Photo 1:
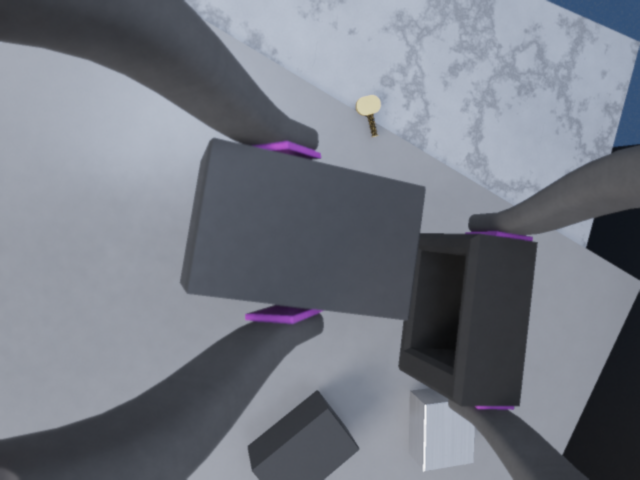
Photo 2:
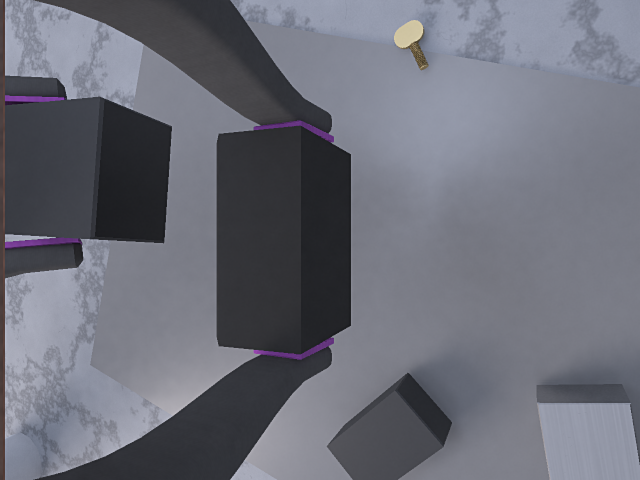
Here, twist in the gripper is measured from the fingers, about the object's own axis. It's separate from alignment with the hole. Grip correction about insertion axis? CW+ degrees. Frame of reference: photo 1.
+2°
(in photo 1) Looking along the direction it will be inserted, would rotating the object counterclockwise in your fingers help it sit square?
No
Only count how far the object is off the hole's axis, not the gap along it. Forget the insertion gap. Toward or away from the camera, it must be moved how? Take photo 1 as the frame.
Away from the camera
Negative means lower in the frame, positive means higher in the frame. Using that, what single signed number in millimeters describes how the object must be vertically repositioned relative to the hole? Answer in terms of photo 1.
-17 mm
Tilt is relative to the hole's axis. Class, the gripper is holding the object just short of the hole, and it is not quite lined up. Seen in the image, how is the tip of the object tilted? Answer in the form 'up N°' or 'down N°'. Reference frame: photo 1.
down 3°
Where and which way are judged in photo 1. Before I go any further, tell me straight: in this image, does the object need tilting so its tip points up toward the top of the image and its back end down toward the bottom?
Yes
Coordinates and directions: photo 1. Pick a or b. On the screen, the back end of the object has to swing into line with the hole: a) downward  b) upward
a
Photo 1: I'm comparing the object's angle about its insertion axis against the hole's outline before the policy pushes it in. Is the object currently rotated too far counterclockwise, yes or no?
Yes.
